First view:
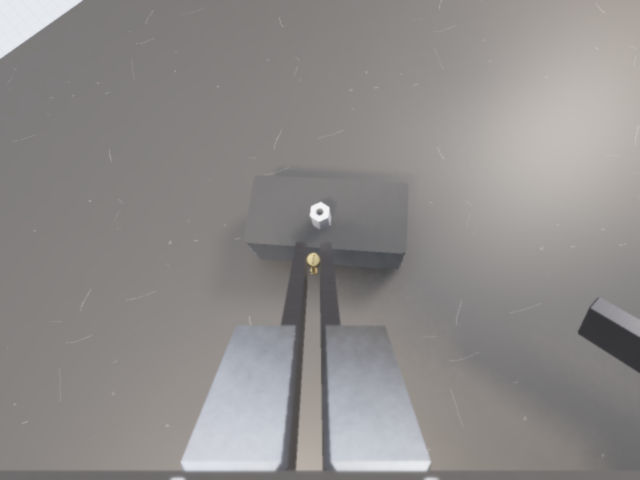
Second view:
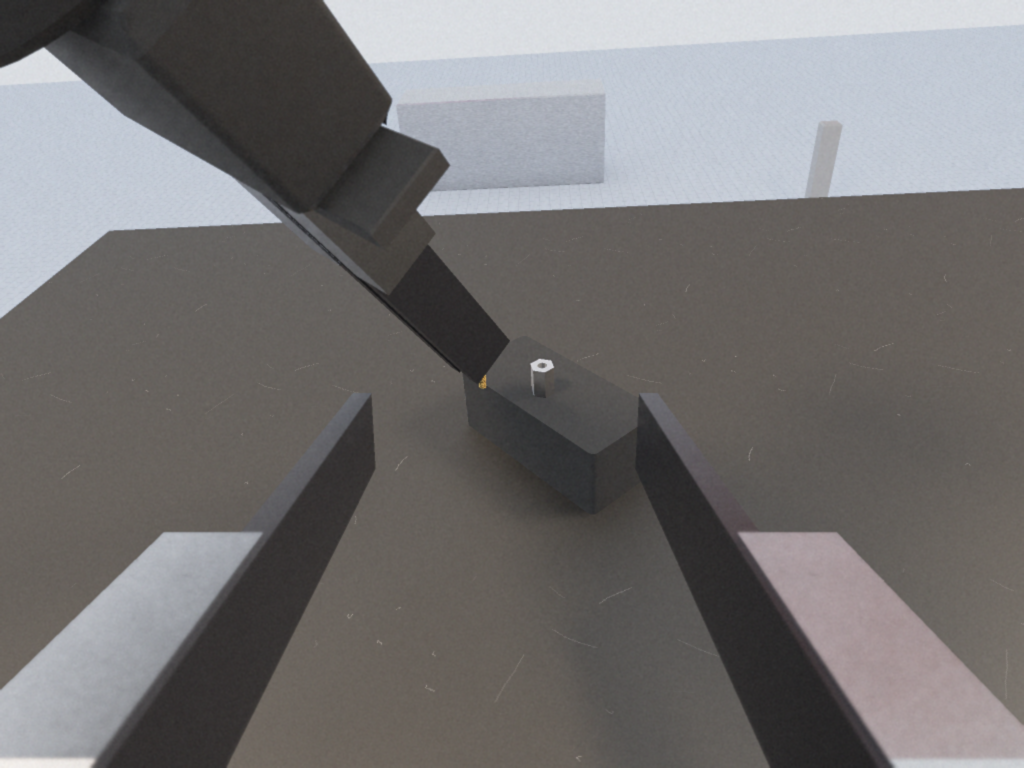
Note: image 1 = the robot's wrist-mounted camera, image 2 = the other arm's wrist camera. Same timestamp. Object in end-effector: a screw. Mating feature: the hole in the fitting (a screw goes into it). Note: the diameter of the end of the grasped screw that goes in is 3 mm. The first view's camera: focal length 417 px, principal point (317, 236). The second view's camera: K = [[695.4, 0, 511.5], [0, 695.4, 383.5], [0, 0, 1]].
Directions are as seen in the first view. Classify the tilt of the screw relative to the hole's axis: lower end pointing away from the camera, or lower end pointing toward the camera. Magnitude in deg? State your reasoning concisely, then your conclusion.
Lower end at (313, 272)
20 mm back along its center line: (313, 262)
If it were straight, that would be at (308, 260)
The difference has a component of 2.8 px toward the camera
At about 2.23 px/mm, that's 2.8 / 2.23 = 1.3 mm
Its tail end leans asin(1.3 / 20) = 4° that way, so its lower end points away from the camera
Answer: away, 4°
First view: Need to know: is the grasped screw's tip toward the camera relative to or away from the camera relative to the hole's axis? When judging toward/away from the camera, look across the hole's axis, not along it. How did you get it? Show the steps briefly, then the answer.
The first view: lower end at (313, 272), hole at (319, 211)
The second view: lower end at (482, 386), hole at (542, 365)
Let g be the gap along the axis, d the offset away from the first view's camera, and s the offset to the right in the first view
s ≈ -12.2 mm
In the first view it looks -26.9 mm out along the axis: 0.39 g + 0.92 d + 0.07 s = -26.9
In the second view it looks -7.5 mm out along the axis: 0.83 g + 0.51 d - 0.24 s = -7.5
Solving: g = 6.5 mm, d = -31.1 mm
Answer: toward
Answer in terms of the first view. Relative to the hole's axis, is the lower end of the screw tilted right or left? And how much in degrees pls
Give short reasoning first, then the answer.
Lower end at (313, 272)
20 mm back along its center line: (313, 262)
If it were straight, that would be at (308, 260)
The difference has a component of 4.1 px right
At about 2.33 px/mm, that's 4.1 / 2.33 = 1.8 mm
Its tail end leans asin(1.8 / 20) = 5° that way, so its lower end points left
Answer: left, 5°
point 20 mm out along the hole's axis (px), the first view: (315, 195)
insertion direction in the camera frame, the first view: [0.10, 0.32, 0.94]
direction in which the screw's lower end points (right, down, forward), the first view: [0.00, 0.29, 0.96]
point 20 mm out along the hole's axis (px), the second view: (540, 325)
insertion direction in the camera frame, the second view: [0.06, 0.81, 0.58]
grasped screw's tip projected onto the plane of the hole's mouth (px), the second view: (483, 399)
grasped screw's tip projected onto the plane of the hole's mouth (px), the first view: (315, 275)
